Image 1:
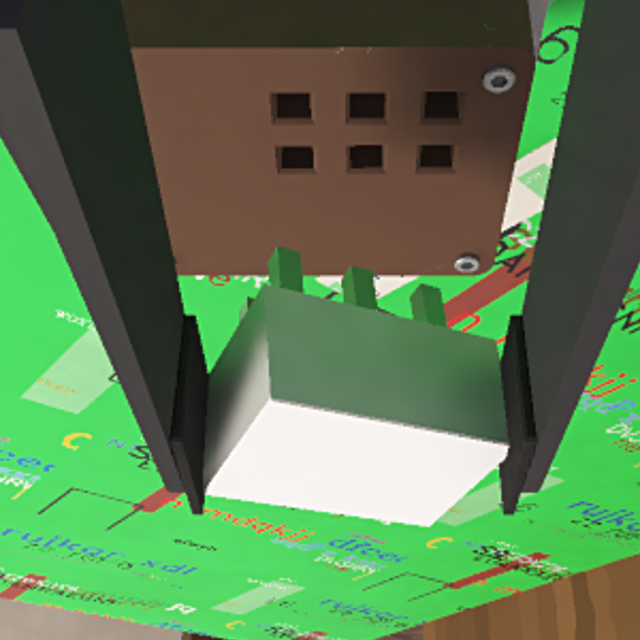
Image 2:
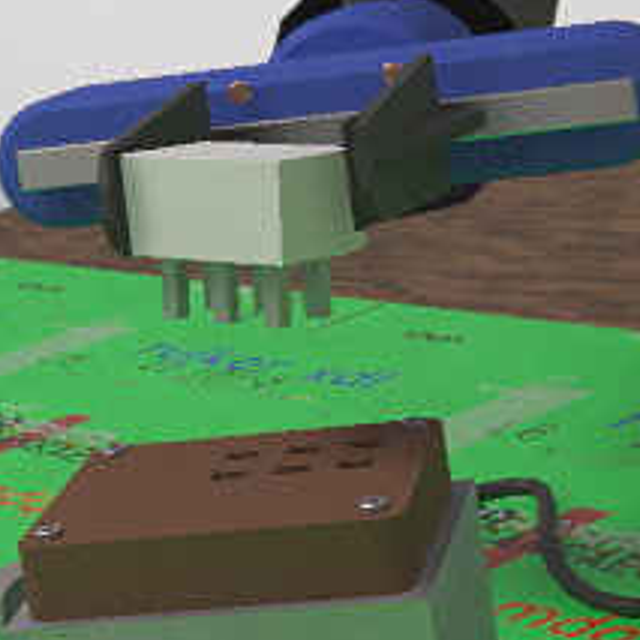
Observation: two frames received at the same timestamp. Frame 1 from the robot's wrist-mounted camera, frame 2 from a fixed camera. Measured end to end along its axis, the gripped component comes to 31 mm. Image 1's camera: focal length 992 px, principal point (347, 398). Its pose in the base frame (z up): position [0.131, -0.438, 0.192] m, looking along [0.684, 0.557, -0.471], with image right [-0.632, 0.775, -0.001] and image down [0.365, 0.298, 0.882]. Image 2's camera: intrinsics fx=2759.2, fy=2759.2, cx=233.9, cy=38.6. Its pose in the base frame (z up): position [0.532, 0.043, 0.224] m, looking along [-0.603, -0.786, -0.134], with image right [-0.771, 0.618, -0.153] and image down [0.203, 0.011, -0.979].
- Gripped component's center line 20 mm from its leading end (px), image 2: (243, 210)
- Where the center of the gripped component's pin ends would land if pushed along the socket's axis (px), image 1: (340, 156)
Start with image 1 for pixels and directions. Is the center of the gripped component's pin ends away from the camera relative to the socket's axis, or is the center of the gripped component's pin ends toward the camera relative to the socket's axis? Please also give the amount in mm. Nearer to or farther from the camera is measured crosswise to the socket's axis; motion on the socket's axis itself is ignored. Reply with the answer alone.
Away, 5.1 mm
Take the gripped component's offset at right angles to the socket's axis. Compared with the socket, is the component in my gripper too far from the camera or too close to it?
It's too far from the camera.
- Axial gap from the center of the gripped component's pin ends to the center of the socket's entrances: 29.1 mm
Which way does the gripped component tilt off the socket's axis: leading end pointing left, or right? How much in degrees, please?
Left, 5.5°
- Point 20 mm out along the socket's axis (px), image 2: (283, 355)
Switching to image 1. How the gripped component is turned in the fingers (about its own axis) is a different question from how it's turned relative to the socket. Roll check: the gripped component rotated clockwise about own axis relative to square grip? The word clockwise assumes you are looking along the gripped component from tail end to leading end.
Yes
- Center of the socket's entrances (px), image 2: (299, 457)
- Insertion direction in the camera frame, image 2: [0.15, 0.98, 0.13]
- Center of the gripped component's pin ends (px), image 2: (247, 317)
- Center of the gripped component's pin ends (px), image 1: (339, 299)
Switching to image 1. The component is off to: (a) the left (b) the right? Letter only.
a
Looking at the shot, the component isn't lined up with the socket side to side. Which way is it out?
Left
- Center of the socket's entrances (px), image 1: (367, 135)
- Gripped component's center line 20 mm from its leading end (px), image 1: (352, 405)
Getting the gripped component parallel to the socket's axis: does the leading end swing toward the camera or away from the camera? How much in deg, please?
Toward, 5.9°
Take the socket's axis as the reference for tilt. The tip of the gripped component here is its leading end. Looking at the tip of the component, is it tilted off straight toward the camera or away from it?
Away
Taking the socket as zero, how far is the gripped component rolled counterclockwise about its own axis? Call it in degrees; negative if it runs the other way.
-26.7
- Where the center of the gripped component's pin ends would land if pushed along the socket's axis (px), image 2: (270, 468)
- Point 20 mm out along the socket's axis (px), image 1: (368, 232)
